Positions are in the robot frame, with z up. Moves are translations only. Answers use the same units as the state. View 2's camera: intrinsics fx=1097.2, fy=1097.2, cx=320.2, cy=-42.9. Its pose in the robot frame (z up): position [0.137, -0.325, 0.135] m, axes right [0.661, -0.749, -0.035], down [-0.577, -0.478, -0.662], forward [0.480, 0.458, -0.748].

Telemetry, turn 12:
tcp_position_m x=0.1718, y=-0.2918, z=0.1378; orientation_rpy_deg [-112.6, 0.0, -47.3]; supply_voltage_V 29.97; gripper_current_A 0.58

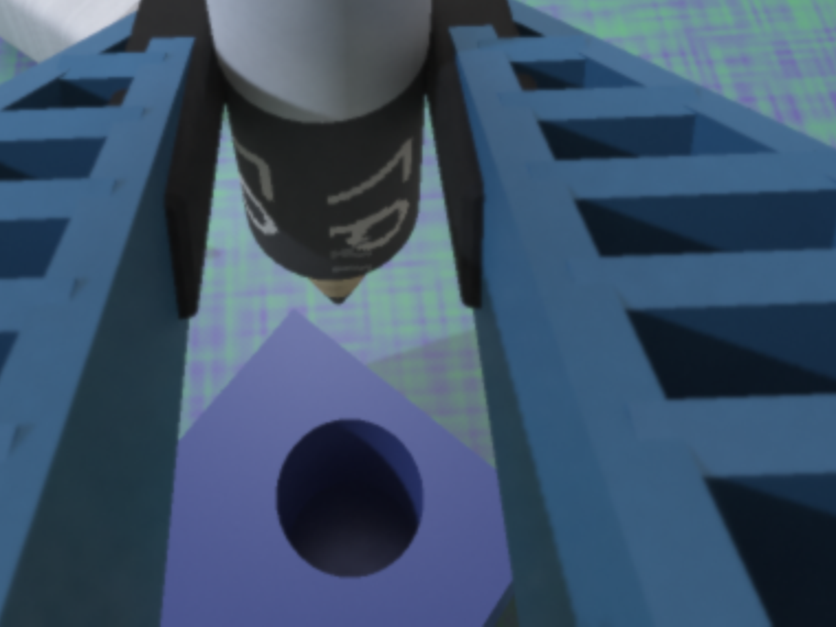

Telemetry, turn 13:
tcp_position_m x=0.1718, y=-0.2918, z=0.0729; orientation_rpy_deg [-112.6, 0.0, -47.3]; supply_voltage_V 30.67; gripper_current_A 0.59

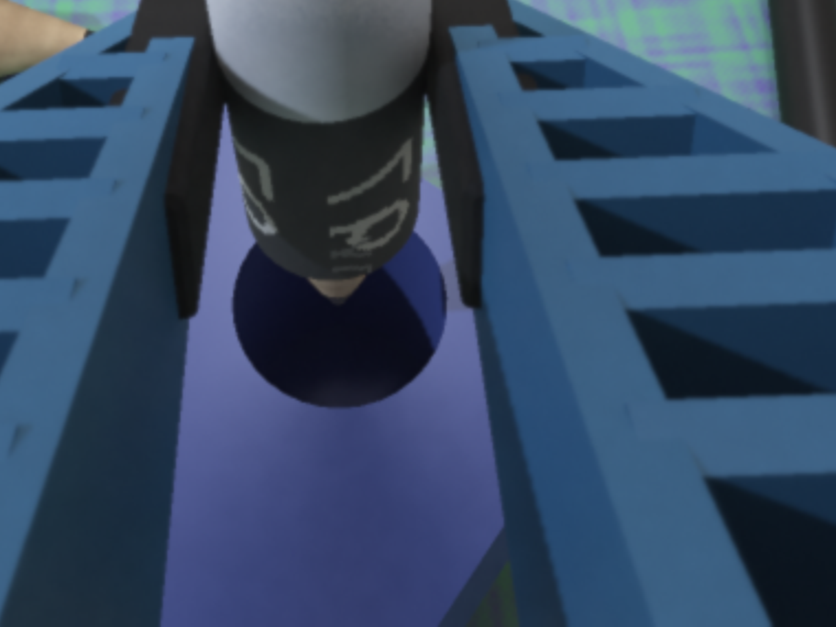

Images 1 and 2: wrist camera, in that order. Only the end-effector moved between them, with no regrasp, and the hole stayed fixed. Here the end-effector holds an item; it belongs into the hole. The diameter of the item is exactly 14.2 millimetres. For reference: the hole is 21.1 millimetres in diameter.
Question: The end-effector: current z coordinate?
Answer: 0.0729

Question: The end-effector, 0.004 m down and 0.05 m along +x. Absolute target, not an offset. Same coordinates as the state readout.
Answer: x=0.2218, y=-0.2918, z=0.0689
